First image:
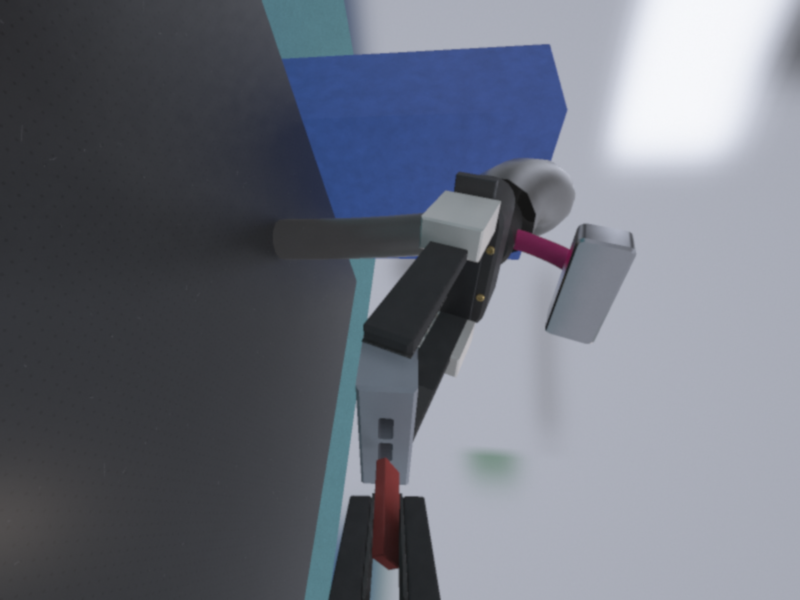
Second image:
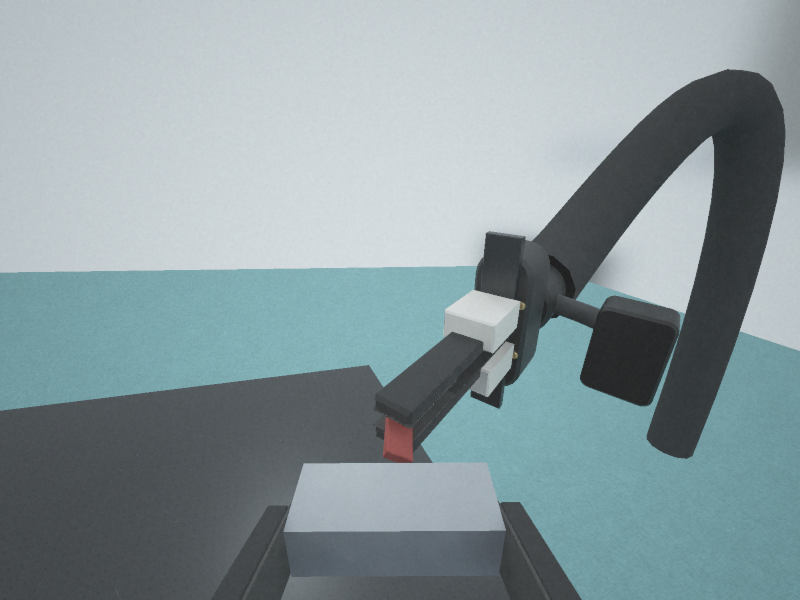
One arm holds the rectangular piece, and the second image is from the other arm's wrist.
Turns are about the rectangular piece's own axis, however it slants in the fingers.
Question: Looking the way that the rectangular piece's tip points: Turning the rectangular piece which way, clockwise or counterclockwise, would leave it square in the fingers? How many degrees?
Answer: 27° clockwise
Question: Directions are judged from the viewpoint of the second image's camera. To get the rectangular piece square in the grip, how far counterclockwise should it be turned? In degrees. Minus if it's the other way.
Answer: +27
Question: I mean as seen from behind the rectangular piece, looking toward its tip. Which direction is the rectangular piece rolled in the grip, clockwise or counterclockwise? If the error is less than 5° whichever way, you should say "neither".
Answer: Counterclockwise
